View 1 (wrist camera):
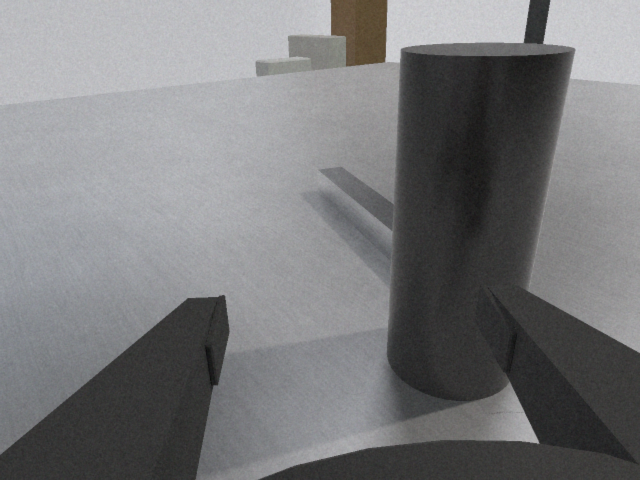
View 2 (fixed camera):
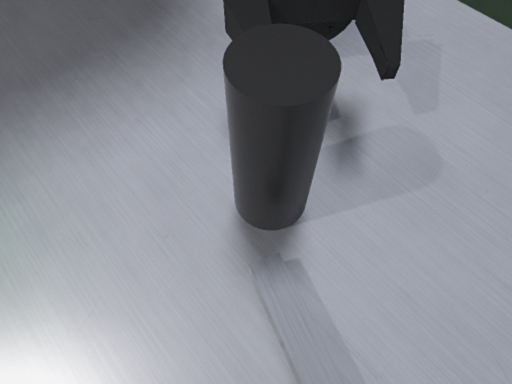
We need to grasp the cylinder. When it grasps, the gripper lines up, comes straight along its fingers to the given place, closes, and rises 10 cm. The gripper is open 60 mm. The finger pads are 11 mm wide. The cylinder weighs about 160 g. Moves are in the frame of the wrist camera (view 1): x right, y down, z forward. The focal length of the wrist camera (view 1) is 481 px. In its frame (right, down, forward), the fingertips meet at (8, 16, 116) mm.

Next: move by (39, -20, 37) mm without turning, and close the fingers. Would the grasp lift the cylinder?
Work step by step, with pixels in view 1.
Open fingertips: (372, 233) and (560, 226)
Their height above the table: 55 mm
Way in: clear.
The fingers overlap it by 18 mm from their tips.
Width at the pads: 44 mm
Once gripped, the pads press on it about 15° from head-on.
Weight: about 160 g
Center of mass: (463, 225)
The pads can hold that.
Answer: Yes.

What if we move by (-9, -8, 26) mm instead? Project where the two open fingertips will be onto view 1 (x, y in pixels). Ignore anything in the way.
(213, 273) and (417, 265)

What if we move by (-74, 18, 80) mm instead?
(83, 327) and (232, 321)

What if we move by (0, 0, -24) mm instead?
(203, 332) and (516, 319)

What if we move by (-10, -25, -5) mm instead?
(179, 205) and (440, 195)
